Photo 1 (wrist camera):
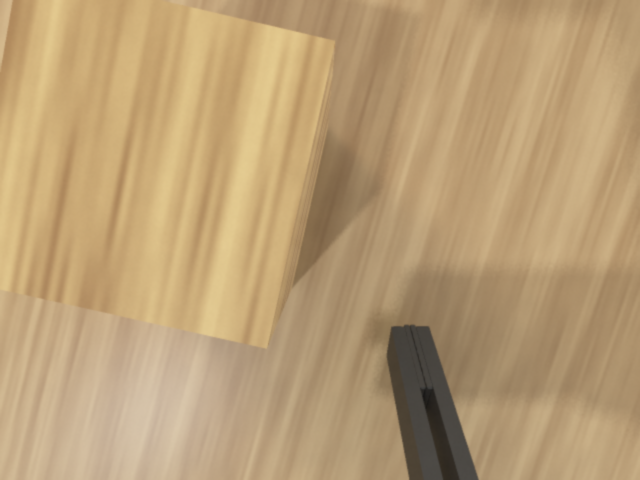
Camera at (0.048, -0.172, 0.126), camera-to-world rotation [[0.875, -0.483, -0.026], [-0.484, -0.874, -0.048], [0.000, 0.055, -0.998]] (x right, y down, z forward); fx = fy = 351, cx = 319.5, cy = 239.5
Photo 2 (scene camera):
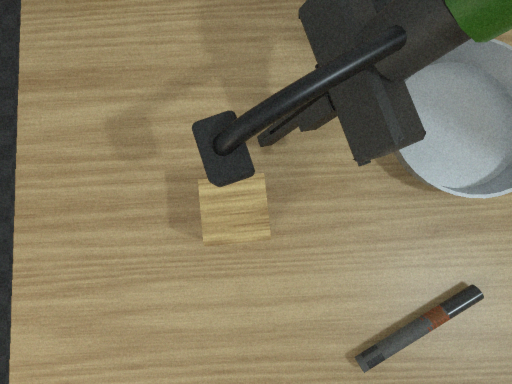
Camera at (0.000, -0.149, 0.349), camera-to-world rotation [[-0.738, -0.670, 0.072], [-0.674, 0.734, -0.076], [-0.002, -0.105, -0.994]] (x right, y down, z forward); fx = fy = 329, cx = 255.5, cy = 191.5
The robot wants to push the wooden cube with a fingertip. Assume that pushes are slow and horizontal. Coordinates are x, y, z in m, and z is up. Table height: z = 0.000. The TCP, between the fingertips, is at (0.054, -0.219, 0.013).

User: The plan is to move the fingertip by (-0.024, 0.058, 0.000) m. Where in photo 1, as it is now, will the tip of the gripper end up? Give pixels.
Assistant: (254, 218)

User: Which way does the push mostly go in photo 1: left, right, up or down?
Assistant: left

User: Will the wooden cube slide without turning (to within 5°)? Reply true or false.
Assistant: true

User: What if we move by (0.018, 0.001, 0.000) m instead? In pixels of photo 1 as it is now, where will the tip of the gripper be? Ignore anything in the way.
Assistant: (454, 308)
